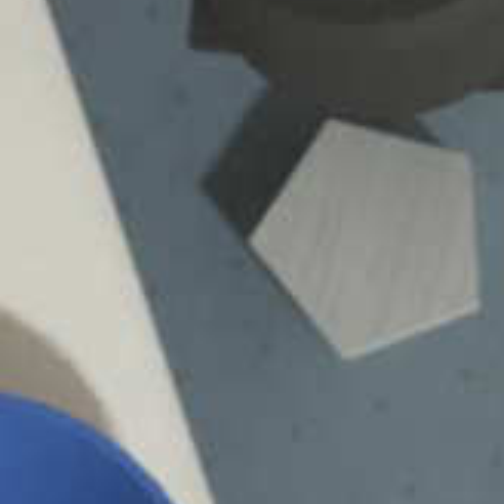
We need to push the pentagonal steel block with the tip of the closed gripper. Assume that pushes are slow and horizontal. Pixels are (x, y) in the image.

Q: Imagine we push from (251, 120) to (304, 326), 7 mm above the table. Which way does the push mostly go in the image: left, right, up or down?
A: down

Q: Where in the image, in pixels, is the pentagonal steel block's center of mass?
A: (376, 240)

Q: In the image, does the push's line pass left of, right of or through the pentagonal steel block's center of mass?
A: Left of it

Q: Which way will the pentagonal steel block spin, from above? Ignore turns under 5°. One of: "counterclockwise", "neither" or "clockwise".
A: counterclockwise
